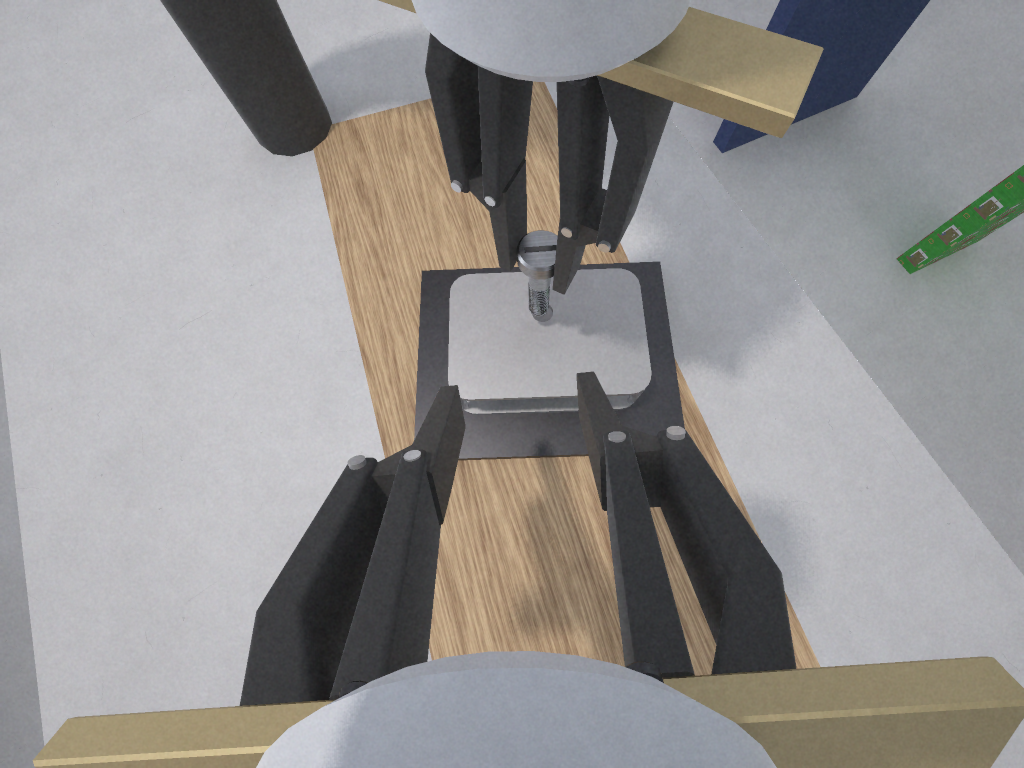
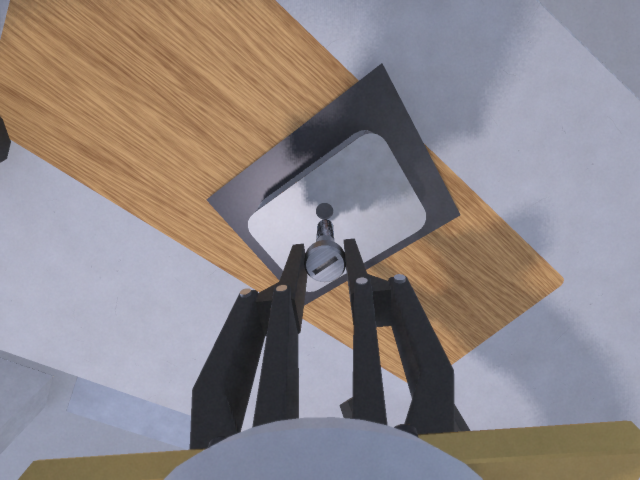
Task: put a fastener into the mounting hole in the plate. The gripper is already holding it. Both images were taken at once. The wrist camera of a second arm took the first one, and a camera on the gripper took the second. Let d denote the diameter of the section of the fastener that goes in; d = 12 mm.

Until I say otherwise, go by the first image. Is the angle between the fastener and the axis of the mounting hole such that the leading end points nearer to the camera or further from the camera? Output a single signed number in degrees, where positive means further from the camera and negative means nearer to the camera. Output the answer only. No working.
0

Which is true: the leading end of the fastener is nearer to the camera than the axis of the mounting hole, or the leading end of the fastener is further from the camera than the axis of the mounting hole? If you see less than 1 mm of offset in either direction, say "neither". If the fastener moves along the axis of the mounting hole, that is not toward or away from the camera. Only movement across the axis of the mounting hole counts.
Nearer

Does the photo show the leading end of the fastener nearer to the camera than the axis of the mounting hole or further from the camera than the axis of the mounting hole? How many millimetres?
5.6 mm nearer
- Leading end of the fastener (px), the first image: (538, 307)
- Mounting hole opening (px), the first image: (542, 312)
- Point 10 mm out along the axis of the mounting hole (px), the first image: (542, 304)
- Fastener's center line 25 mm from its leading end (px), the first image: (539, 285)
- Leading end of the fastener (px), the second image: (325, 226)
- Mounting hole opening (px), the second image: (324, 211)
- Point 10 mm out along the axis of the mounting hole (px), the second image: (324, 215)
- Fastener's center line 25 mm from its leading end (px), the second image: (325, 240)
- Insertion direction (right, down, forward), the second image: [0.00, -0.43, 0.90]
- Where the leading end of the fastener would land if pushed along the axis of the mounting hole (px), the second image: (325, 218)
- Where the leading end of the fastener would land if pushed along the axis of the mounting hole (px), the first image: (538, 320)
